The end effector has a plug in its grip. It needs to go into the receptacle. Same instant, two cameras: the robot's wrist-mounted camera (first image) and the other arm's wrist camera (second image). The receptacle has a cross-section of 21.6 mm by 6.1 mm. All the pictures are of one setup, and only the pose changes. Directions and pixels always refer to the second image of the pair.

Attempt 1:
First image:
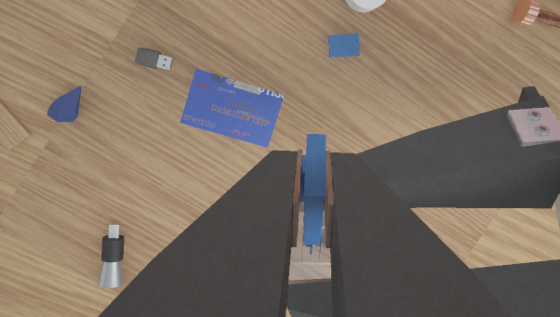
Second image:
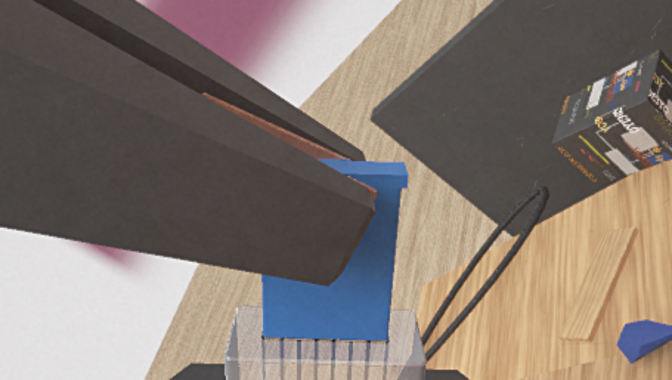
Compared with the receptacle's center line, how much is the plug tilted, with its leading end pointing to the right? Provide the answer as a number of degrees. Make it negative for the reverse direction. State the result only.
0

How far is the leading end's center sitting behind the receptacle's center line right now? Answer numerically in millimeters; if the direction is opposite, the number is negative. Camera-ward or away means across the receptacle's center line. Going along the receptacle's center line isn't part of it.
0.0

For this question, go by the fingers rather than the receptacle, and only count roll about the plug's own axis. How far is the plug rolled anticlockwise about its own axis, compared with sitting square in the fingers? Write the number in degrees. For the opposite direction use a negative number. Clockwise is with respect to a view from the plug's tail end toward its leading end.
0

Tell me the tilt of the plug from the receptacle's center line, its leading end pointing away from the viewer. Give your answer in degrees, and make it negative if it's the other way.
0
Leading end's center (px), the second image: [325, 331]

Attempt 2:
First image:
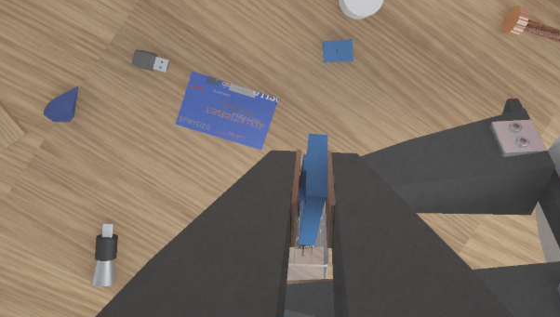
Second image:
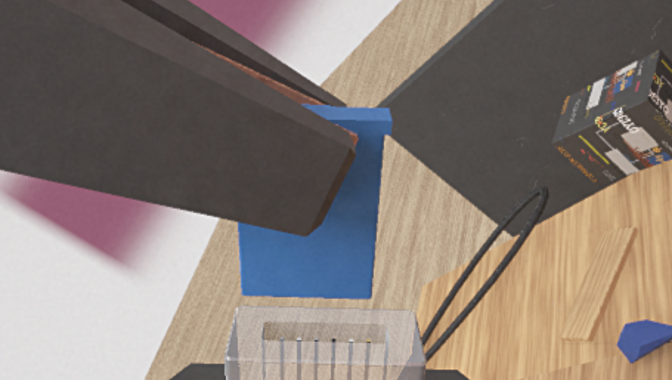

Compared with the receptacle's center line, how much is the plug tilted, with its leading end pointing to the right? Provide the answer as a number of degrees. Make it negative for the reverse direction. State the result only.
0

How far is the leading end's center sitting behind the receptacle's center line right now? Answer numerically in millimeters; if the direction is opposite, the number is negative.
-0.6

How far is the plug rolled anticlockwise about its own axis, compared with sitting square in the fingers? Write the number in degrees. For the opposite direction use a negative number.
0

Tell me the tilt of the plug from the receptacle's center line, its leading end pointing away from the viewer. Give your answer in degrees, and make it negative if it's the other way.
3
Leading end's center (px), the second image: [306, 289]

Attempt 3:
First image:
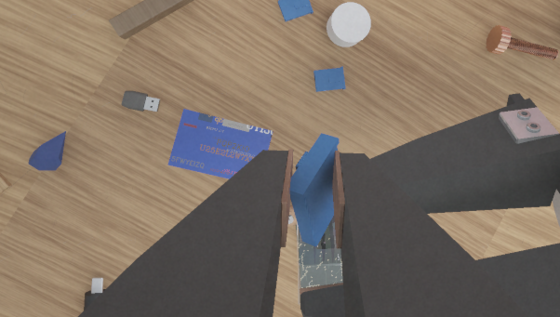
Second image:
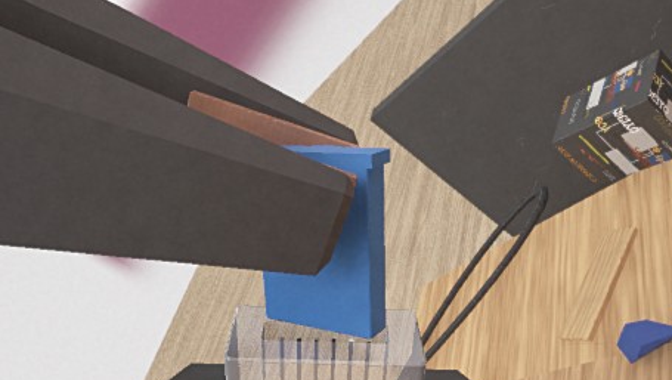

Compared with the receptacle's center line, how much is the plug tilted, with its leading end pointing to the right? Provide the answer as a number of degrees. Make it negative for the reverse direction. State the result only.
4

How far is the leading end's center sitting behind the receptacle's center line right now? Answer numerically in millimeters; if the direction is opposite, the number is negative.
-0.1

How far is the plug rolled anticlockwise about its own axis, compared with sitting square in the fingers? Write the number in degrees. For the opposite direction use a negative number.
-27

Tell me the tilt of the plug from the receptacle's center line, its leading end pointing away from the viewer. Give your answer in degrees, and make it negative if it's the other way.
-9
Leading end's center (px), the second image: [324, 323]

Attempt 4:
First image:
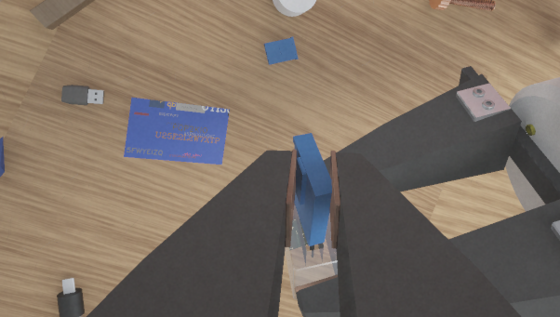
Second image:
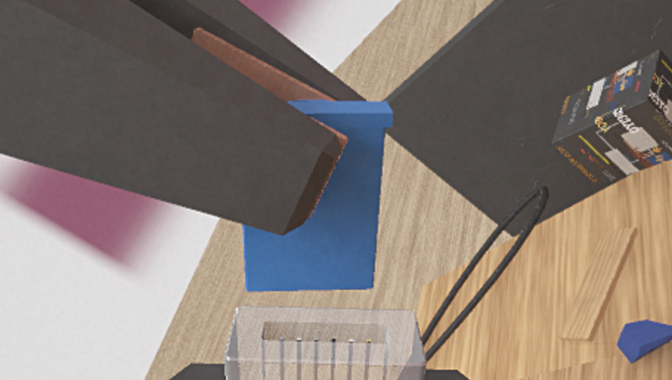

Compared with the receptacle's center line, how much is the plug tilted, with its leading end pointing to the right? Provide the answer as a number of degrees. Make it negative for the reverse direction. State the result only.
0

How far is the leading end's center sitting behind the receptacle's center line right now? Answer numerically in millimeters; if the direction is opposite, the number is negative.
1.5

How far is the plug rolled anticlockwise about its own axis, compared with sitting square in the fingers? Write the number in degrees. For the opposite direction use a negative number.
19

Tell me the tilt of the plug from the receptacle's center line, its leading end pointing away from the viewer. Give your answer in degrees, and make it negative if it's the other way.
2
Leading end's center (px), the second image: [309, 282]

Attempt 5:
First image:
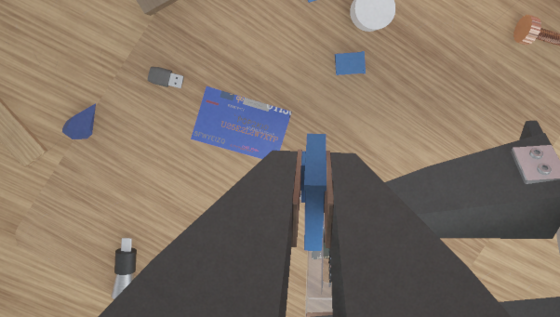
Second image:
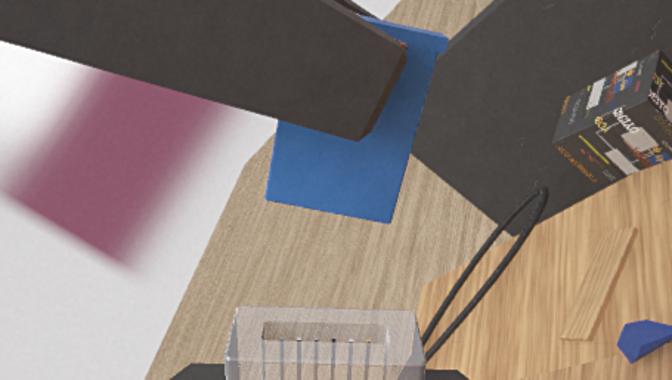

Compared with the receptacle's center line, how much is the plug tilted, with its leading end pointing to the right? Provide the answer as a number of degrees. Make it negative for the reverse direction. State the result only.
-10

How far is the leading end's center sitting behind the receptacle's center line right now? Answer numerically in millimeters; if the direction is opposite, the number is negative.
7.2

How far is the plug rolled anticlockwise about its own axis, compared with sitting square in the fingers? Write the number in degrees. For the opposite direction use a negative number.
0

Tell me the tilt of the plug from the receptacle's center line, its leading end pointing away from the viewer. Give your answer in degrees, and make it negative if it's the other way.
-1
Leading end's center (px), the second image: [328, 207]

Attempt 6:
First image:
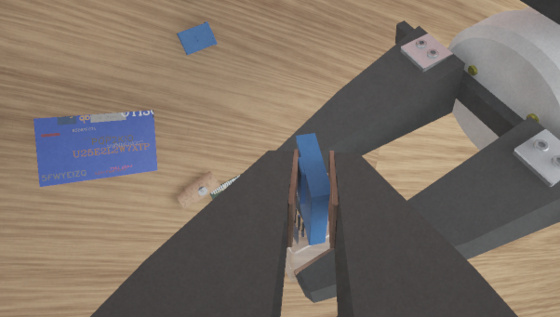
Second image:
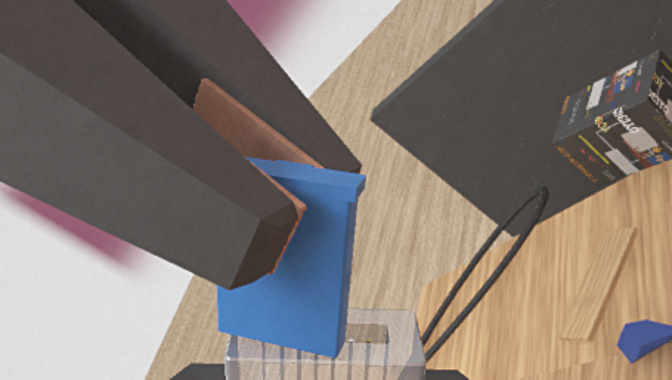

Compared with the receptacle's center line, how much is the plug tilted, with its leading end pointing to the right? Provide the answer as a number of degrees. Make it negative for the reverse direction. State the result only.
-2

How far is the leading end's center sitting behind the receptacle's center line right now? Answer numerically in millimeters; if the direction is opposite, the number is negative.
-2.5

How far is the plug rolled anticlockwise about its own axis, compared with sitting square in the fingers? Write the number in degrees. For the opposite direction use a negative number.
14

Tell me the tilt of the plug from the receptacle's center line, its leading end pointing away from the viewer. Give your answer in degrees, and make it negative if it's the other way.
1
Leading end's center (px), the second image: [281, 337]
